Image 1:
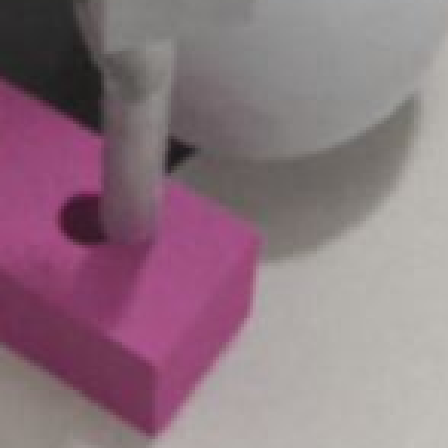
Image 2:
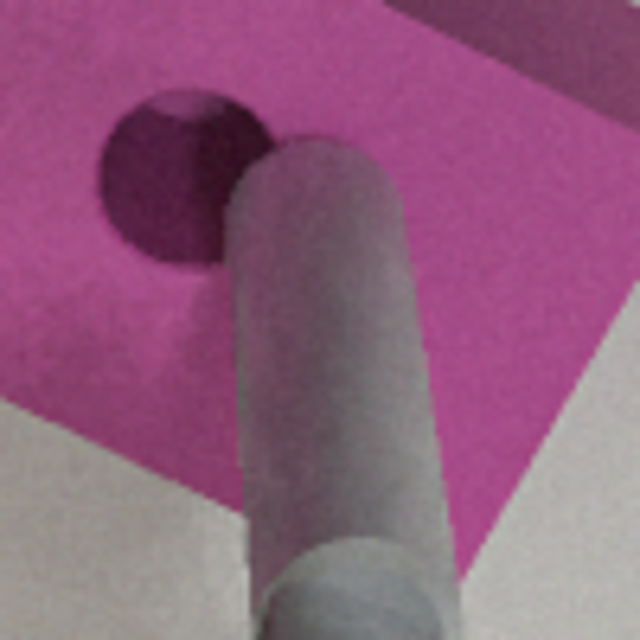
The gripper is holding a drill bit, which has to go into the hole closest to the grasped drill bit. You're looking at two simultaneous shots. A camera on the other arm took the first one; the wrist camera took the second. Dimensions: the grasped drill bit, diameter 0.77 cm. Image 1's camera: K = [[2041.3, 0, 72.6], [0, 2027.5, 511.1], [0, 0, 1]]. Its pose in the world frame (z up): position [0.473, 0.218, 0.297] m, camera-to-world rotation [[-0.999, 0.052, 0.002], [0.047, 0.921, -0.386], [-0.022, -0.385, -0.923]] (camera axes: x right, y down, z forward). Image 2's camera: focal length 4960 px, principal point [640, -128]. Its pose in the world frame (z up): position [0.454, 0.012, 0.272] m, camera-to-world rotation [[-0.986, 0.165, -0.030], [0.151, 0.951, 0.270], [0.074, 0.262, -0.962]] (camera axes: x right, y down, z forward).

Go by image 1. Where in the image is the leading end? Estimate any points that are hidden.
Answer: [129, 220]
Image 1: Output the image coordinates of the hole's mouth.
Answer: [88, 218]
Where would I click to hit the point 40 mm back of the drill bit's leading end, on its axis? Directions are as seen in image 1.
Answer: [138, 61]
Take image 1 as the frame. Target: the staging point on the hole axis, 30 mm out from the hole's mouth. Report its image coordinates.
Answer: [85, 85]
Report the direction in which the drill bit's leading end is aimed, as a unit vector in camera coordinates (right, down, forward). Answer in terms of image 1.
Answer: [0.00, 0.30, 0.95]
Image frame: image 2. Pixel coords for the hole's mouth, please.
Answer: [190, 181]
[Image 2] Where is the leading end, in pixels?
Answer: [314, 216]
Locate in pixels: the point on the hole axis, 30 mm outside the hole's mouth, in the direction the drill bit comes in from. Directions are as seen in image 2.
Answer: [179, 438]
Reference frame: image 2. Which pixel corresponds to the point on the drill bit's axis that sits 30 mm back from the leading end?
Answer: [348, 540]
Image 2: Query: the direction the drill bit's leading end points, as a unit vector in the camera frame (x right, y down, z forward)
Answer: [-0.10, -0.34, 0.93]
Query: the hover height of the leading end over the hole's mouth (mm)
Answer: 2 mm
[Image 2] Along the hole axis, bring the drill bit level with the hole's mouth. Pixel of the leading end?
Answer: [314, 201]
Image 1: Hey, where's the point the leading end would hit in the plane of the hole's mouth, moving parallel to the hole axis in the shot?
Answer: [129, 228]
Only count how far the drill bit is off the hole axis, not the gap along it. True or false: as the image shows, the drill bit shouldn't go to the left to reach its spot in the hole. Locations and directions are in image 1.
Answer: False
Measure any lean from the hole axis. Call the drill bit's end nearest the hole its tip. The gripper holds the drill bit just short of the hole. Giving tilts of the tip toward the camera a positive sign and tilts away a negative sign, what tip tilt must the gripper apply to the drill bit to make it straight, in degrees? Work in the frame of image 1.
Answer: +5°
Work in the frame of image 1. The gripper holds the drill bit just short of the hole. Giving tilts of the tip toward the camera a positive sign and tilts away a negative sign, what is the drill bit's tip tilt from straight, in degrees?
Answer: -5°
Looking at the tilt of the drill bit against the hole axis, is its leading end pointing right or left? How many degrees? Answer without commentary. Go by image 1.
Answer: left, 1°
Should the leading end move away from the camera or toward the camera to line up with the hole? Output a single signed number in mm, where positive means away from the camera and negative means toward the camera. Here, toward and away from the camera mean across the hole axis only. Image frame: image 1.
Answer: 2
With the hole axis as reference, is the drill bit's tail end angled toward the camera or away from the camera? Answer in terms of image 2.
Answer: away
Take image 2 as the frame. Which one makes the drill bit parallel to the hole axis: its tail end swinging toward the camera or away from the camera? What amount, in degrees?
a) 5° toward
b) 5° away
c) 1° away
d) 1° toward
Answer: a
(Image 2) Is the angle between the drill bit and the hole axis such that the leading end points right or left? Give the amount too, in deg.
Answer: left, 2°
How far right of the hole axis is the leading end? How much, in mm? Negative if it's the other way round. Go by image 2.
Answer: 5
